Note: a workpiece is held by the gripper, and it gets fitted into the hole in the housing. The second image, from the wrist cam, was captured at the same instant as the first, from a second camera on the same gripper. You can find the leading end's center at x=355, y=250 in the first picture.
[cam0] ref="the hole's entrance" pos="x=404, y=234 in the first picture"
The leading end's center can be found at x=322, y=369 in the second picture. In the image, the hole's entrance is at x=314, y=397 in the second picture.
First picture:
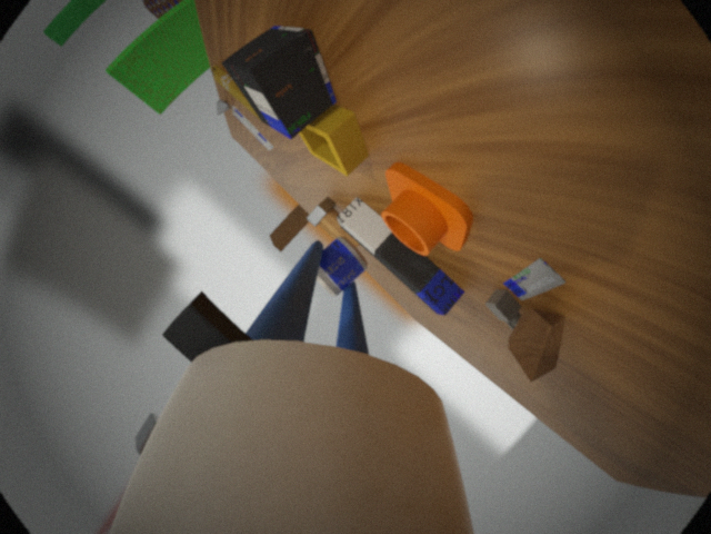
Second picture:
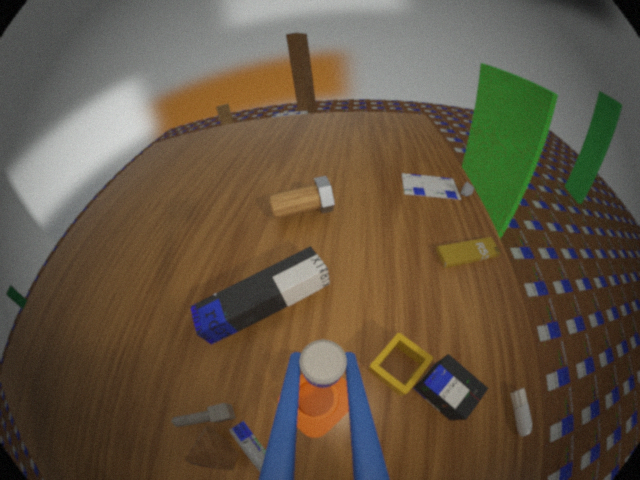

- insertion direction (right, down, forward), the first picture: [0.68, -0.73, 0.05]
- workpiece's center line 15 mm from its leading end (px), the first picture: x=335, y=267
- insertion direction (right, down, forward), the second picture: [0.10, 0.67, 0.73]
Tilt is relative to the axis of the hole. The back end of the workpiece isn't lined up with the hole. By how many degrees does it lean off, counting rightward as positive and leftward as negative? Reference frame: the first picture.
-5°
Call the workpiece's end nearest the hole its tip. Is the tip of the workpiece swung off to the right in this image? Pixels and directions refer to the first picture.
Yes.
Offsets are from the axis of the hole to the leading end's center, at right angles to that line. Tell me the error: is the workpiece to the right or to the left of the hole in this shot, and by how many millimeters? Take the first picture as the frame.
To the left, 14 millimeters
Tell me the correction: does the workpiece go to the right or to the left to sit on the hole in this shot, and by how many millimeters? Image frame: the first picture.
To the right, 14 millimeters
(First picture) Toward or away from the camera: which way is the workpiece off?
Away from the camera
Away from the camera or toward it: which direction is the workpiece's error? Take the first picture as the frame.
Away from the camera.
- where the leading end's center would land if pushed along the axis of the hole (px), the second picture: x=325, y=375
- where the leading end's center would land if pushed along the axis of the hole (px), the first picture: x=382, y=221
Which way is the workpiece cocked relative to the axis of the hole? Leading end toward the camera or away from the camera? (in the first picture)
away
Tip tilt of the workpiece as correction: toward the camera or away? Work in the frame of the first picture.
As correction, the tip should be tilted 3° toward the camera.
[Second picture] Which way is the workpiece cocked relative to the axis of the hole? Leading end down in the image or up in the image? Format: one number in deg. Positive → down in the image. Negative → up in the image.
-1
